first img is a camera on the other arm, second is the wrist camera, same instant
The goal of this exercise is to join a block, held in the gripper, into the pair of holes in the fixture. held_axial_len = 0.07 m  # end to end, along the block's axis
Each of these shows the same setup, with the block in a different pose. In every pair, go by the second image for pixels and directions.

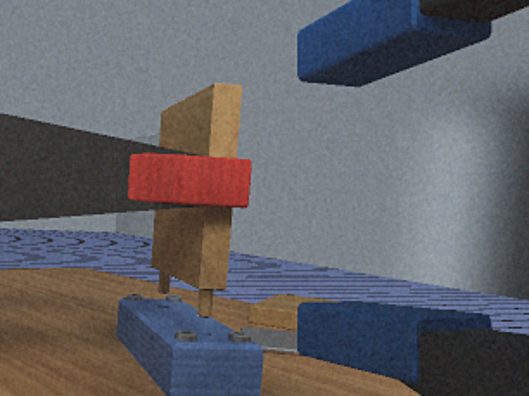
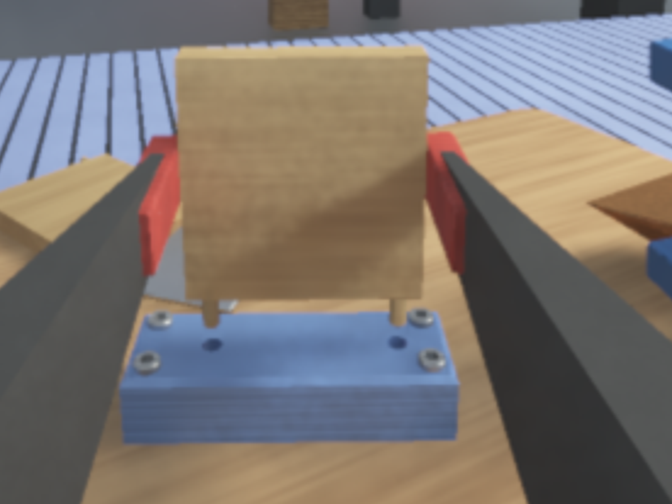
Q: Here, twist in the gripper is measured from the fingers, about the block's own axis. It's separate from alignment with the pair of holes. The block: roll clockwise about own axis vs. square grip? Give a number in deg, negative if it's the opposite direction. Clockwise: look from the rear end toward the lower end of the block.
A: 0

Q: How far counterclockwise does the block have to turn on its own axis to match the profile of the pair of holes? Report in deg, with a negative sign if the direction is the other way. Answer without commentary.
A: 0

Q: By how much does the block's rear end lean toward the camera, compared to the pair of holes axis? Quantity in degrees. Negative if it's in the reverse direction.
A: 0
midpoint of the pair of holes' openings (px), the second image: (304, 343)

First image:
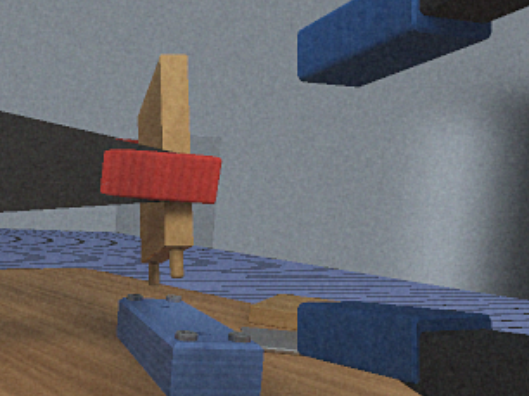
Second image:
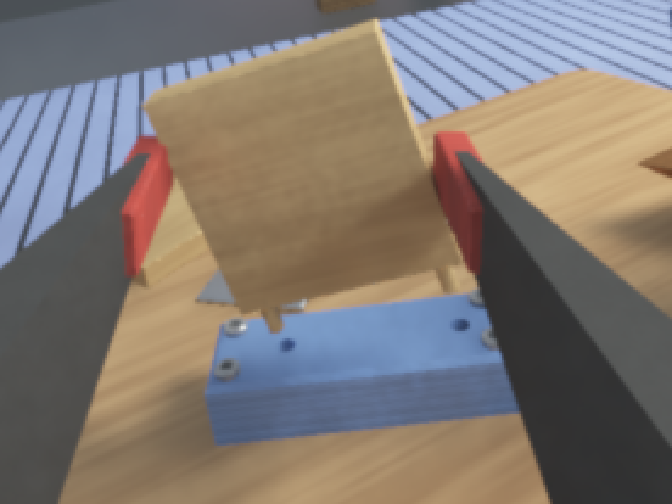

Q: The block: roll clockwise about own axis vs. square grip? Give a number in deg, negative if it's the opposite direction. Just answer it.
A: 8

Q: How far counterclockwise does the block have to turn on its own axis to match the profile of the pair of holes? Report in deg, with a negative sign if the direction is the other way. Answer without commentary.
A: 6

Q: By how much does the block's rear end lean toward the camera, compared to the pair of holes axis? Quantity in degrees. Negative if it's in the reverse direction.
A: 2
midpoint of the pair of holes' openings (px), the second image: (372, 335)

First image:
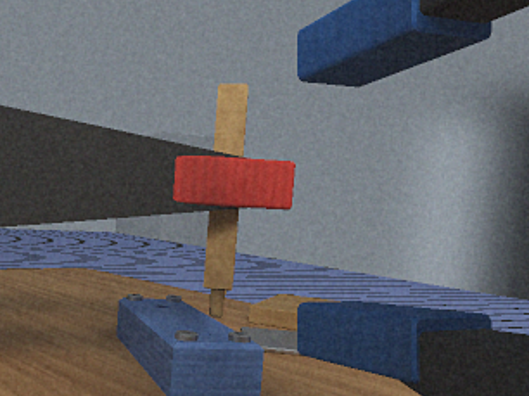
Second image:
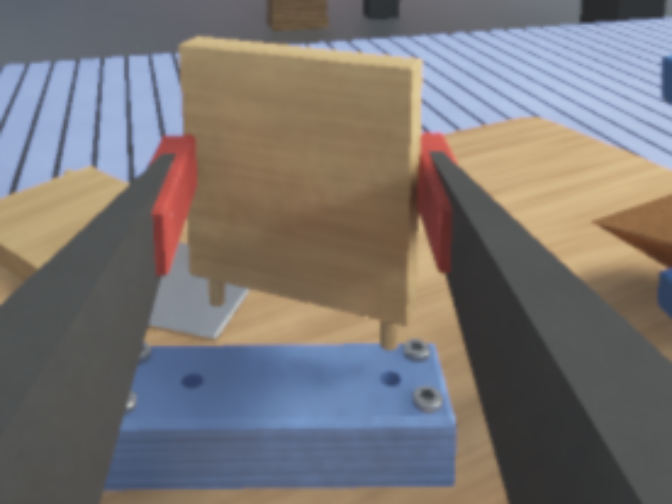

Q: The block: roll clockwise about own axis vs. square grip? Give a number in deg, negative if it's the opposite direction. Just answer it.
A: 23

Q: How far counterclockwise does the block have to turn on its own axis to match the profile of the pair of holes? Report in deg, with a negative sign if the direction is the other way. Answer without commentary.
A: 23

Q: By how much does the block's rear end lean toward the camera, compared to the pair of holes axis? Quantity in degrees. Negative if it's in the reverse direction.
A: 0
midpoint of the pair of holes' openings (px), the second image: (291, 379)
